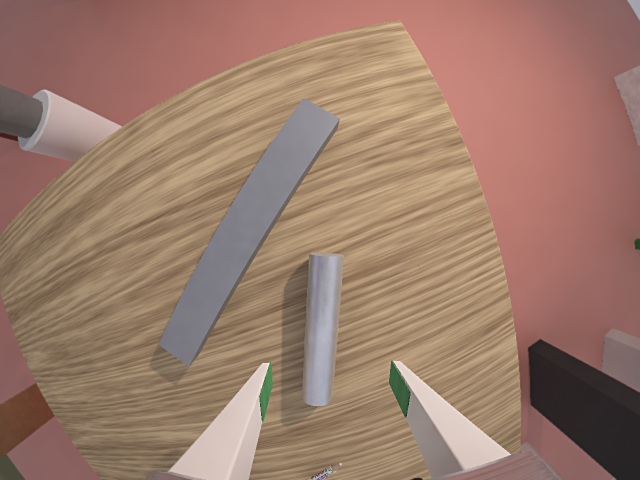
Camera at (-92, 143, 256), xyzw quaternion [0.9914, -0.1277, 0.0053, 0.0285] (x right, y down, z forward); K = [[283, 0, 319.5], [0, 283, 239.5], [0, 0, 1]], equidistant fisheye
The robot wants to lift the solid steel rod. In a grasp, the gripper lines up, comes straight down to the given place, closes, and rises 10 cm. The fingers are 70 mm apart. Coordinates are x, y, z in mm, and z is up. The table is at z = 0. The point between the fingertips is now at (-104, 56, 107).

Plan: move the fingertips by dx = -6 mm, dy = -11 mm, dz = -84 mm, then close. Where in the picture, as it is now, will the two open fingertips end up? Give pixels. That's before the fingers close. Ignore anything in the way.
(282, 337) and (361, 337)

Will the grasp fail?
Yes.

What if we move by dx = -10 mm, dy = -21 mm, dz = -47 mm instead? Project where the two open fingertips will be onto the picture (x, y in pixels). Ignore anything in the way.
(277, 368) and (367, 367)

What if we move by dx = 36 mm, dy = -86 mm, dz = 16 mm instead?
(363, 471) and (458, 455)

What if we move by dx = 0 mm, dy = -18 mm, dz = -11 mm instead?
(283, 388) and (390, 386)

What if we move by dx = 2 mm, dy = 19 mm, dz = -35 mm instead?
(273, 324) and (374, 323)
